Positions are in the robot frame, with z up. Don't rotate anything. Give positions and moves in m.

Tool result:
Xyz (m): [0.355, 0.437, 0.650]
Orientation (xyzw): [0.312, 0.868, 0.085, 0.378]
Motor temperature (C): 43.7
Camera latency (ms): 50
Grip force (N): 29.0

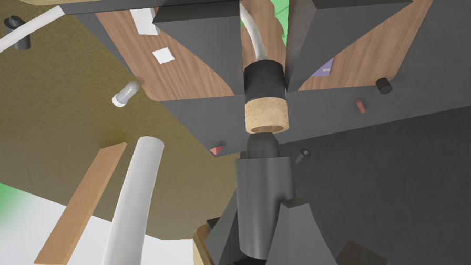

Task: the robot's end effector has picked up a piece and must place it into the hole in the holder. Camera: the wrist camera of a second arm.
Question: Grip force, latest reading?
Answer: 29.0 N
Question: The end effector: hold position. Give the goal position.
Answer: [0.355, 0.437, 0.650]
